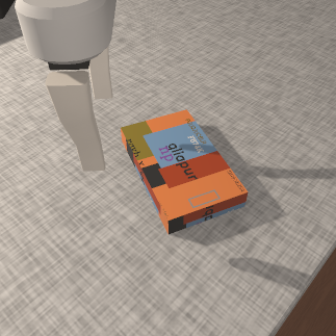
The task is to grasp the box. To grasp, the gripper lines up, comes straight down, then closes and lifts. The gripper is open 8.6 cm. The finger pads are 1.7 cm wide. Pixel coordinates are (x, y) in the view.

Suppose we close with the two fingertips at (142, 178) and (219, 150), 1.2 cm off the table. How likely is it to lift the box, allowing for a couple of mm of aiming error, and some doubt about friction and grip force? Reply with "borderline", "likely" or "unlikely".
borderline
